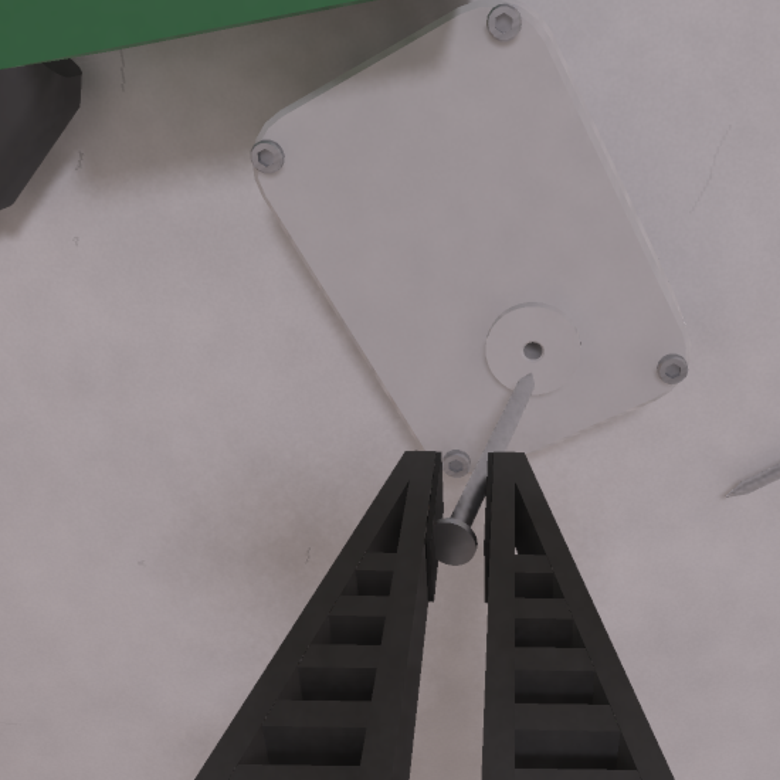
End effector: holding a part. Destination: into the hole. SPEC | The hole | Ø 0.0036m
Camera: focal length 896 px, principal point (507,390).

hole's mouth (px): (532,351)
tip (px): (531,373)
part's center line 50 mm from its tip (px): (452,538)
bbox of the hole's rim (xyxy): [523, 342, 542, 360]
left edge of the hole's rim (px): (523,351)
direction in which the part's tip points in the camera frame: [0.23, -0.44, 0.87]
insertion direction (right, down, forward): [0.06, -0.42, 0.91]
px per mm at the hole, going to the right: 5.4
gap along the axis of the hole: 7.9 mm
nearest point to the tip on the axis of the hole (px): (531,368)
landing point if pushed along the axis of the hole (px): (532,356)
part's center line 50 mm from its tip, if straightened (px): (519,531)
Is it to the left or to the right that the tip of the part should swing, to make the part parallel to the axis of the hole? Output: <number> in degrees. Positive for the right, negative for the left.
-10
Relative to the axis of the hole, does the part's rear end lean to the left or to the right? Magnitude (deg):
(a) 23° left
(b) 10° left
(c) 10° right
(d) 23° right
b
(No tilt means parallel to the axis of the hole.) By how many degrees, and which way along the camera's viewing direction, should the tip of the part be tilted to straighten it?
3° away from the camera
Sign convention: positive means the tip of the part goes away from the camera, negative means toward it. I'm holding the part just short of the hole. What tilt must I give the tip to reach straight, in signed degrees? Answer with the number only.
3
